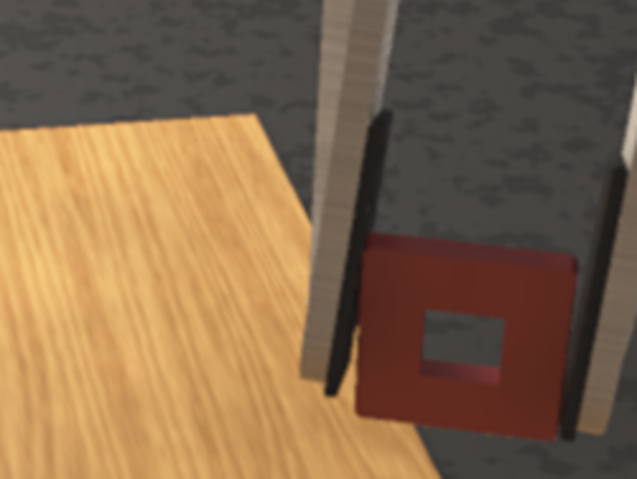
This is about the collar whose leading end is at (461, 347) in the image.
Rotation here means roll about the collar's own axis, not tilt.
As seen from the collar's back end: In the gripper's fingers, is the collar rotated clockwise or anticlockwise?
clockwise
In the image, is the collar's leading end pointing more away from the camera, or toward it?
toward
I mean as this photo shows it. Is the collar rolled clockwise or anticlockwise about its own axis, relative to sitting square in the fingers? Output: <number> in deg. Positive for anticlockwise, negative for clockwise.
+4
